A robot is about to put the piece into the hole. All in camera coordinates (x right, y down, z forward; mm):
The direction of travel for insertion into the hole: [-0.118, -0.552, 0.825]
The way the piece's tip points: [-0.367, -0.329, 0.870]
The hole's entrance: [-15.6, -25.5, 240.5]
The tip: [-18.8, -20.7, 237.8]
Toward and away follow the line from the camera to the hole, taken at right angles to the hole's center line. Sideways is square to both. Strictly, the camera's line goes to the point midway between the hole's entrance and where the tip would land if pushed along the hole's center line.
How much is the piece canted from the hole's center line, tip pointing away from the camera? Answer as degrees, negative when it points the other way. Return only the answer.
12
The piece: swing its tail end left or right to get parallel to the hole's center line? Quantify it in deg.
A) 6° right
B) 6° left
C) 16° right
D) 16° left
D
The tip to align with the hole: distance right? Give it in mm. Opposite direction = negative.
4.0
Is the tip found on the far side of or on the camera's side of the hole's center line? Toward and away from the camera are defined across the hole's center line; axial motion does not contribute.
far side
